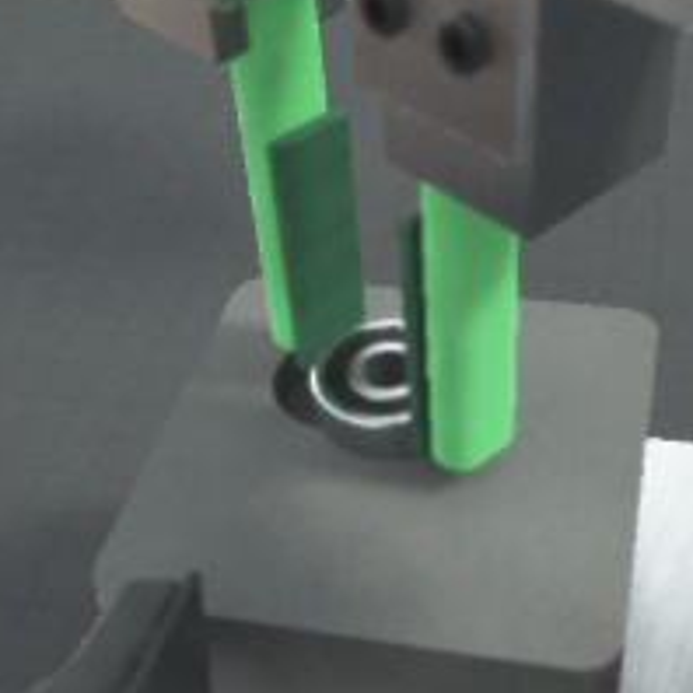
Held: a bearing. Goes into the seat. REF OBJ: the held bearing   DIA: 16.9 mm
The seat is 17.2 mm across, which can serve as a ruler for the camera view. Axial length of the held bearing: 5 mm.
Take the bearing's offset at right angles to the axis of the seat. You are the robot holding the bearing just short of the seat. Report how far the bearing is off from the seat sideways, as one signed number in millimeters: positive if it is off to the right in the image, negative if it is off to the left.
+4.8 mm
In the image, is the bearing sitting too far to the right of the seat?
Yes
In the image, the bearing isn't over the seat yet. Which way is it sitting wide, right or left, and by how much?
Right, 4.8 mm
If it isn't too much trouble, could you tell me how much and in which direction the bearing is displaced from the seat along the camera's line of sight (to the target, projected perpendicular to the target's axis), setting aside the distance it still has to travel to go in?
5.8 mm toward the camera
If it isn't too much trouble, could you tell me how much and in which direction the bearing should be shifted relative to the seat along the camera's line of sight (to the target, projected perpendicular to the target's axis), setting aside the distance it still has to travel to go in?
5.8 mm away from the camera
